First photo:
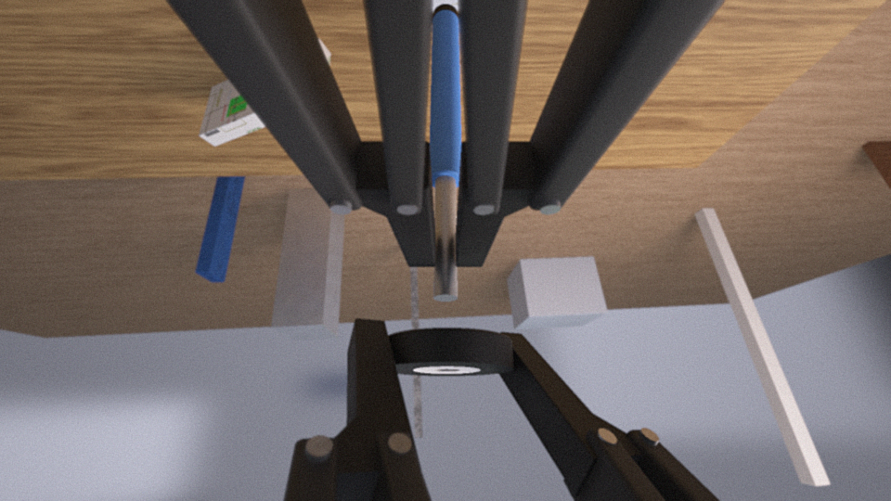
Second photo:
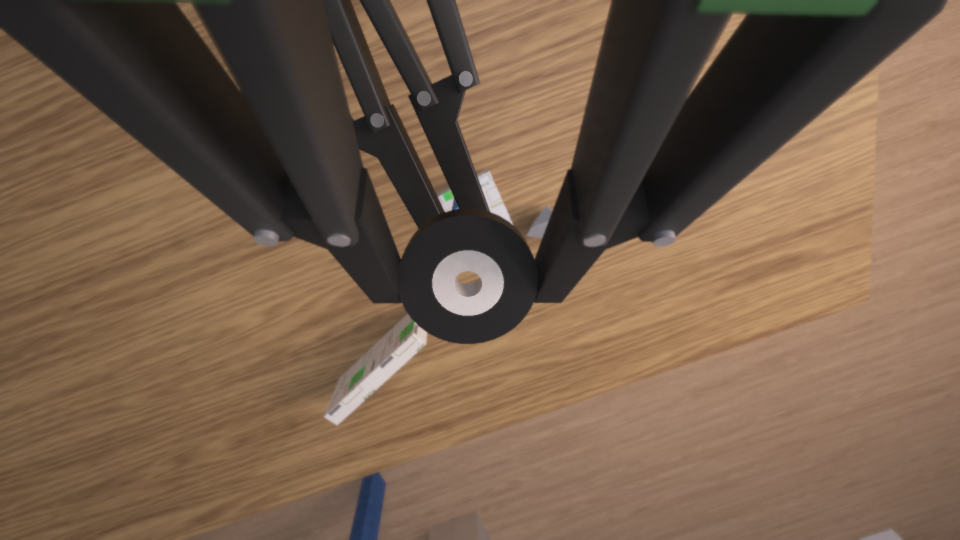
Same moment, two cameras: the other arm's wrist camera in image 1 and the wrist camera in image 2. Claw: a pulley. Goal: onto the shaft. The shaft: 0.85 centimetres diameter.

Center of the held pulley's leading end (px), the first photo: (446, 340)
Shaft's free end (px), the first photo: (445, 298)
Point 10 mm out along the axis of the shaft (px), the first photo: (445, 326)
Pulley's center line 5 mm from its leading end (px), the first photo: (446, 355)
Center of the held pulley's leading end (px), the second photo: (468, 272)
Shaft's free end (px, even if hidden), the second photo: (463, 251)
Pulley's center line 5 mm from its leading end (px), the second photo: (468, 278)
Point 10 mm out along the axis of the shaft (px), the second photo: (463, 261)
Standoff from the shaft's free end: 14 mm
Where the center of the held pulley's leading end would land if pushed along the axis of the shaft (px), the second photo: (468, 257)
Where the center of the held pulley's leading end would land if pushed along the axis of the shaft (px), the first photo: (446, 300)
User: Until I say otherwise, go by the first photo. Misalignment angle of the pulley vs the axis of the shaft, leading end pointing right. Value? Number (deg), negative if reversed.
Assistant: 0
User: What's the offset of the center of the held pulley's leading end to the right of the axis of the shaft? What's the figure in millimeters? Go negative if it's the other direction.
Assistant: 0
